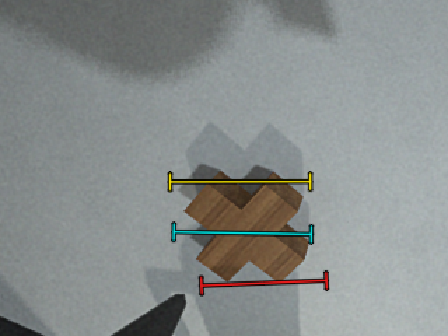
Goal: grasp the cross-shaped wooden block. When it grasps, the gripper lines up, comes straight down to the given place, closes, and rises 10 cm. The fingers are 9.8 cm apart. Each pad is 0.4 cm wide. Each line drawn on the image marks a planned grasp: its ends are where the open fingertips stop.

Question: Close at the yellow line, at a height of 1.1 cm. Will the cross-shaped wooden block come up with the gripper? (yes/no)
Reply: no
